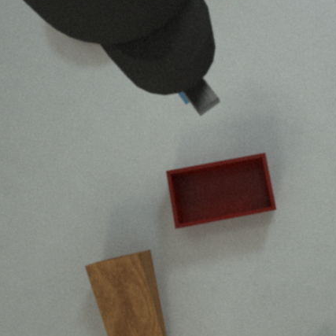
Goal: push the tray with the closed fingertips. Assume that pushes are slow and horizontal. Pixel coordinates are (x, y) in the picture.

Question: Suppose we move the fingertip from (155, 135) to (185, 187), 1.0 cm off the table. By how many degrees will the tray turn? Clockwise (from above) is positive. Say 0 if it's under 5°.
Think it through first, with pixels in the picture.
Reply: In the picture, it goes mostly down.
The center of mass is at (222, 191).
The push's line passes left of the center of mass.
Pushing down, left of the center of mass, turns it counterclockwise.
Answer: -22
